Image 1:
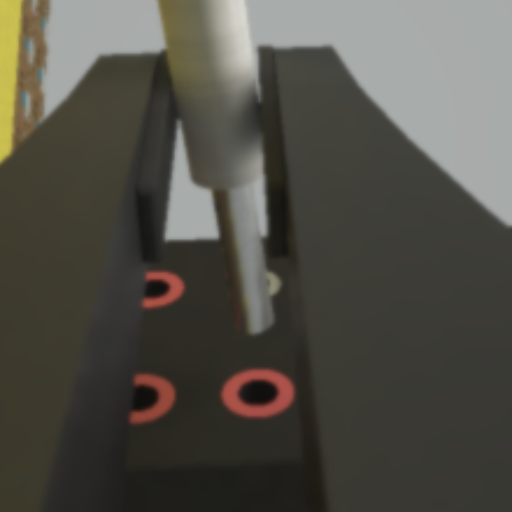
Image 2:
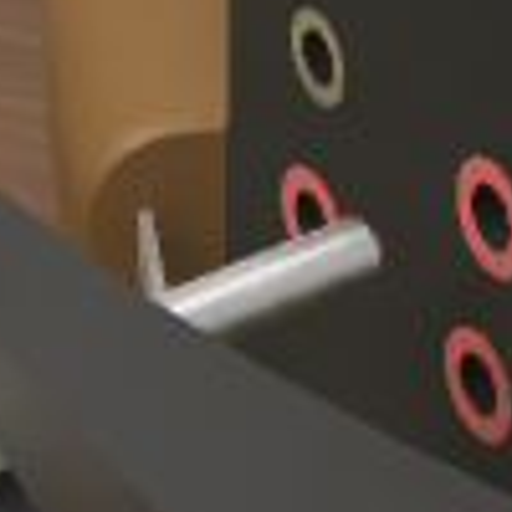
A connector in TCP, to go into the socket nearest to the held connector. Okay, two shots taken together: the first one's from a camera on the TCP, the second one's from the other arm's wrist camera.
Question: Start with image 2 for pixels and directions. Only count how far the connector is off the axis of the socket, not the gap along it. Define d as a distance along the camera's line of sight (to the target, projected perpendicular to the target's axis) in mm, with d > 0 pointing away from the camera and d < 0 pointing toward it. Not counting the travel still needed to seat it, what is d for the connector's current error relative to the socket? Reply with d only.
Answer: 0.8

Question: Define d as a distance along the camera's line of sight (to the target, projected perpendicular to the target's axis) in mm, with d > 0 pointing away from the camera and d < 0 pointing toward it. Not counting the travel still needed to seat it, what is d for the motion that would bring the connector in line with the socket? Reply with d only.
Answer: -0.8

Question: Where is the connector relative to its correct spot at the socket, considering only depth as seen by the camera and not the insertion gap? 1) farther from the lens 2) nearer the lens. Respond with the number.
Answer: 1

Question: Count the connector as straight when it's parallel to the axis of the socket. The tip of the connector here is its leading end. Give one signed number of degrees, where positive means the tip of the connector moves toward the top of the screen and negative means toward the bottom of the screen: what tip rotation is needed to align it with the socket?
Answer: -4

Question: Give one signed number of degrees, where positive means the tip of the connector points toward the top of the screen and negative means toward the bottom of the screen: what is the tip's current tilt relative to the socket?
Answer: 4

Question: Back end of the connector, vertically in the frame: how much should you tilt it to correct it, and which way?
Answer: 4°, up

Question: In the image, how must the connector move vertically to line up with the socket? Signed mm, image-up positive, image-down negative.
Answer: -0.6 mm

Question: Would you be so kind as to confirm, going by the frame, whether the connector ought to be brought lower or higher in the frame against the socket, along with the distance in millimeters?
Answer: Lower, 0.6 mm

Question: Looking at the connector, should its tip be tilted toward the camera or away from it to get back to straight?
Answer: away
